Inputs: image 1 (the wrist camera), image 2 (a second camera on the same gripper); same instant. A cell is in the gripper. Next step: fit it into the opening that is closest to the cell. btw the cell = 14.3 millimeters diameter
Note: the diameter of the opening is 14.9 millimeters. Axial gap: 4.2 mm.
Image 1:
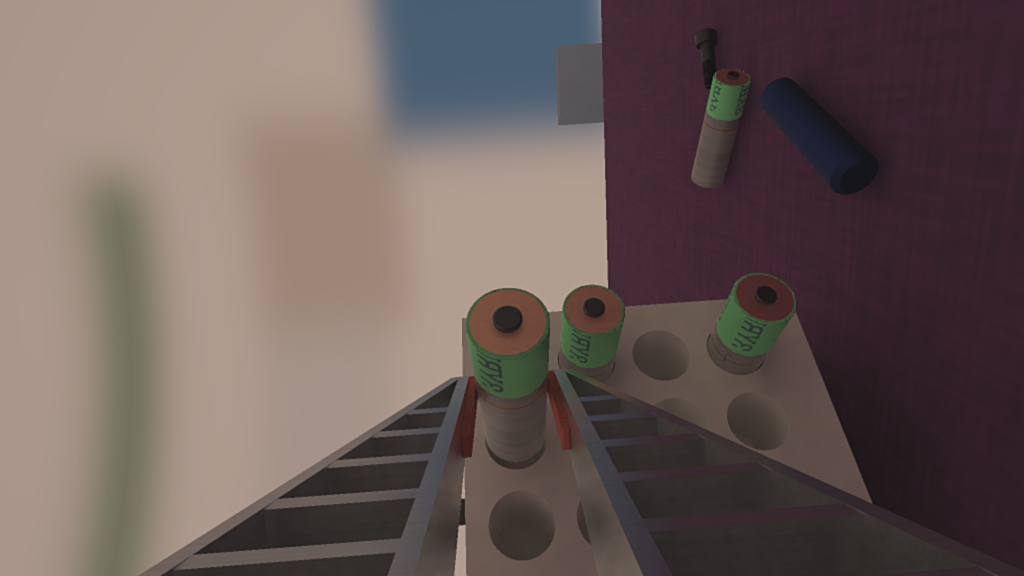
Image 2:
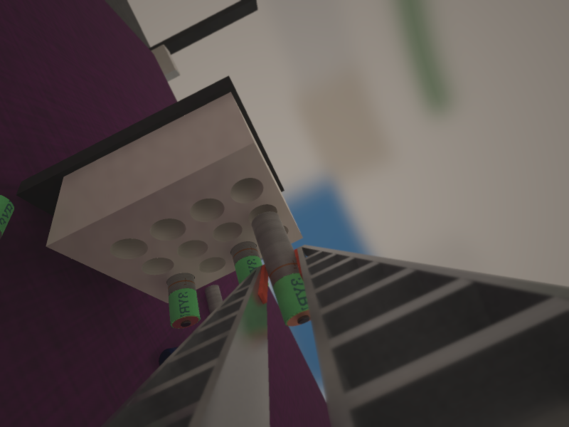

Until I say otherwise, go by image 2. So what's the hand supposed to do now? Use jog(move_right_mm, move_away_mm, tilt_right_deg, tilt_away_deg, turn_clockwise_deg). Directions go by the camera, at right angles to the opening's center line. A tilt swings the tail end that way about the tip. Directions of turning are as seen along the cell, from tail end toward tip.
jog(0.0, 0.0, 0, 0, 0)
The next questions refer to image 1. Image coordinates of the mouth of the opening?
x=516, y=438
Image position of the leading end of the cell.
x=515, y=432
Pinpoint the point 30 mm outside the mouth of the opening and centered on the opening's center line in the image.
x=512, y=384
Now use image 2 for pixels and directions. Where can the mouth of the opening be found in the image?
x=263, y=215
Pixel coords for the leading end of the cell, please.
x=265, y=221
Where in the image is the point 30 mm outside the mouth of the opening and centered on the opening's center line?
x=282, y=265
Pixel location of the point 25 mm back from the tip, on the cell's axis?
x=281, y=263
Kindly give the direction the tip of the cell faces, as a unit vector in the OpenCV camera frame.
[-0.33, -0.72, 0.62]
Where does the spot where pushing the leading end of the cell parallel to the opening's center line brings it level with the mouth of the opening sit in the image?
x=263, y=215
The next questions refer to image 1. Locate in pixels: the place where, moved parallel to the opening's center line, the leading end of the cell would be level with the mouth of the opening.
x=515, y=438
